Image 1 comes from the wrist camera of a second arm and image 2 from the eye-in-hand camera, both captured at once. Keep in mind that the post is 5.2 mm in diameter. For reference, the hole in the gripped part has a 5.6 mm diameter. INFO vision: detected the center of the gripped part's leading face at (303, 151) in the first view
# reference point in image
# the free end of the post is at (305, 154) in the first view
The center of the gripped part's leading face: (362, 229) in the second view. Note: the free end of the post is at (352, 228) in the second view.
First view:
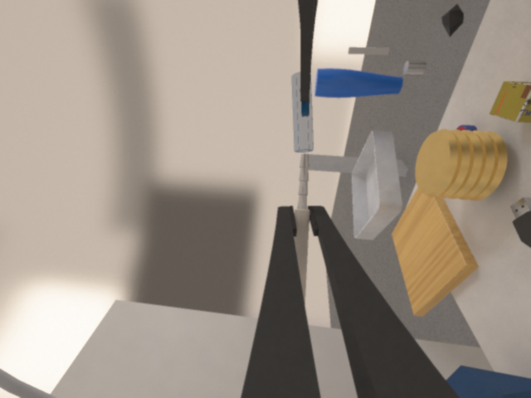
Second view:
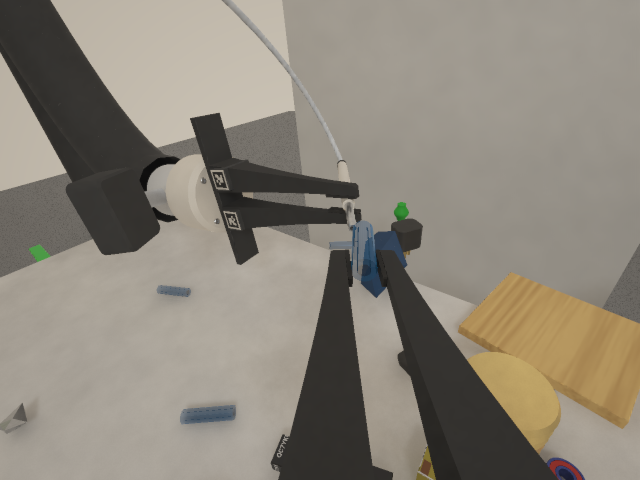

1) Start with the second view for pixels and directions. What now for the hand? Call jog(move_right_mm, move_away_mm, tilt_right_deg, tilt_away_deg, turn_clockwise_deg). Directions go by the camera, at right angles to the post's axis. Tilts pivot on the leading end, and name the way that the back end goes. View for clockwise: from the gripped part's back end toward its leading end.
jog(-5.1, -0.3, 4, 6, 0)
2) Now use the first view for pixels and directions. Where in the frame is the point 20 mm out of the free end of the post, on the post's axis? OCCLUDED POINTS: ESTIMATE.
(307, 117)
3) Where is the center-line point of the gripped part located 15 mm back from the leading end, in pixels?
(302, 123)
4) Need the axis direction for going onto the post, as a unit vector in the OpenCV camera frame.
[-0.06, 1.00, -0.06]
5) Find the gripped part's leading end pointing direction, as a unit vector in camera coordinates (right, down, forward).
[0.04, 1.00, 0.03]
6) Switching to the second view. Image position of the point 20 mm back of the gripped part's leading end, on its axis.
(363, 247)
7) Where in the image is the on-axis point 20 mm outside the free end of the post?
(355, 248)
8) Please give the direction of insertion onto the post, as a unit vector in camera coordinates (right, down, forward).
[0.01, -0.52, 0.86]
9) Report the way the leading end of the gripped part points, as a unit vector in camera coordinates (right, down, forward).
[0.11, -0.44, 0.89]
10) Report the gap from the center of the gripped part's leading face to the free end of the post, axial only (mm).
3.2
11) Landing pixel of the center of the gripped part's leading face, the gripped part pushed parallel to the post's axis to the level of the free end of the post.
(362, 226)
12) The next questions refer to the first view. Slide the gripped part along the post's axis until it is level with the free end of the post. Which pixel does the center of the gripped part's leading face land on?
(303, 156)
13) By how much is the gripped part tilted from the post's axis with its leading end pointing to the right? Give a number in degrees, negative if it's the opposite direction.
5
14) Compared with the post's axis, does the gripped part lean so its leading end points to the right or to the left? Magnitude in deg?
5 deg right
